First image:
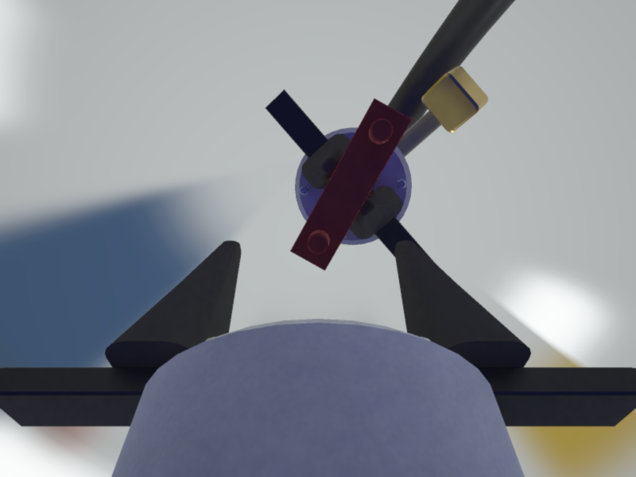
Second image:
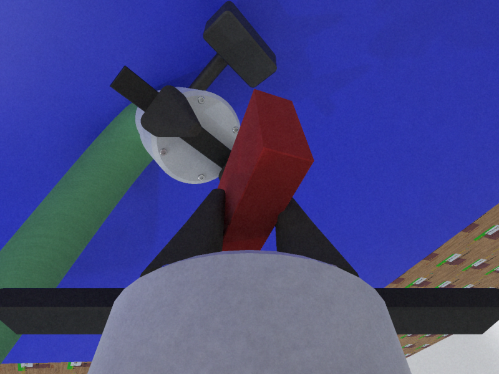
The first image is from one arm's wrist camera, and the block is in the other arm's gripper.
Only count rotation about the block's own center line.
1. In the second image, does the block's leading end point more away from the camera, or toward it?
away
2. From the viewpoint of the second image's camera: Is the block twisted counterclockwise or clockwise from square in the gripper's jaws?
clockwise
